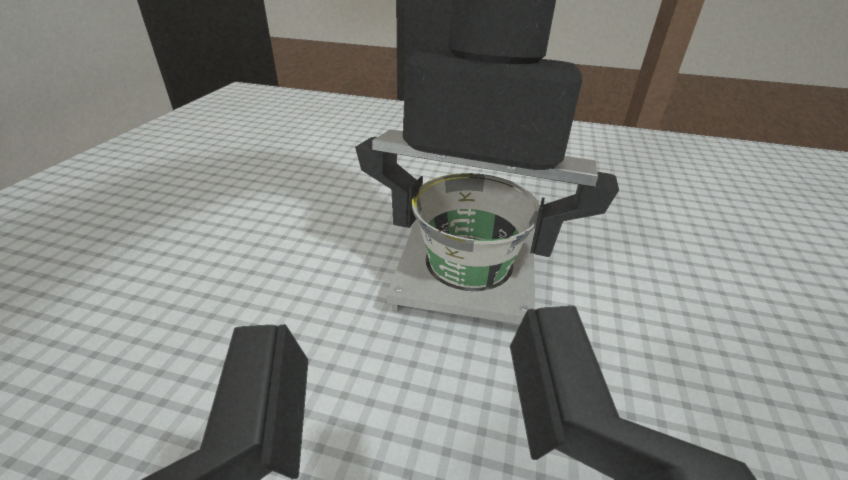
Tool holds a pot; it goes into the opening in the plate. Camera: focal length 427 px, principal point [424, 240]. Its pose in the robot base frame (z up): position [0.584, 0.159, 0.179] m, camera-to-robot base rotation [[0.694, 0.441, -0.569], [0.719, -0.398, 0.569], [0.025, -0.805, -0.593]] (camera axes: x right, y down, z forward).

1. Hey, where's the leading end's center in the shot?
[469, 260]
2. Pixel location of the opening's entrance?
[469, 261]
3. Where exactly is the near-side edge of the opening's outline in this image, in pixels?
[465, 290]
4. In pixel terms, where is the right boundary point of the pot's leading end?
[508, 265]
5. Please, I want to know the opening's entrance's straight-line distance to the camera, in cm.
25.9 cm
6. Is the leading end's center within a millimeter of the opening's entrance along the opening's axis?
Yes
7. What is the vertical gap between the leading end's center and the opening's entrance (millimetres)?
0.2 mm
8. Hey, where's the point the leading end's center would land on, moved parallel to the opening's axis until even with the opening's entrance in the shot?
[469, 261]
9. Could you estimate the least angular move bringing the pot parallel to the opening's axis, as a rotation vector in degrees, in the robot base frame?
[0, 0, 0]
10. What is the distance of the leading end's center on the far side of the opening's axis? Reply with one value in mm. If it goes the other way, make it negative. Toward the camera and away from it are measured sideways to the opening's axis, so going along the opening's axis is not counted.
0.0
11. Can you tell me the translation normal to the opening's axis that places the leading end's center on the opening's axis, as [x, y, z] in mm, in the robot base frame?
[0.0, 0.0, 0.0]
